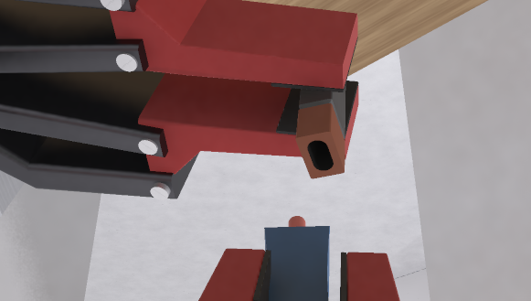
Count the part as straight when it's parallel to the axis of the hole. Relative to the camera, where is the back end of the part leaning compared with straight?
Toward the camera

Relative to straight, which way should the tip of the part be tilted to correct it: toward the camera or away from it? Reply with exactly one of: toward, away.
toward

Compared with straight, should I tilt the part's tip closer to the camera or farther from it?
Closer to the camera.

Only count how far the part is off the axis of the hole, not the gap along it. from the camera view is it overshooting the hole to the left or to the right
to the left

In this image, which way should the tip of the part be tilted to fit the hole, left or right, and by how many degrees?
Right, 4.0 degrees

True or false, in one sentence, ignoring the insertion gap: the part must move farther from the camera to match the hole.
False, it must not move farther from the camera.

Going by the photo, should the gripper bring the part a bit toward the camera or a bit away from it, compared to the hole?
A bit toward the camera, 2.1 mm.

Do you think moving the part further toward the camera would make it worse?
No

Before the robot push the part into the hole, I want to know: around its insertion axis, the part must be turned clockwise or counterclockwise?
Counterclockwise
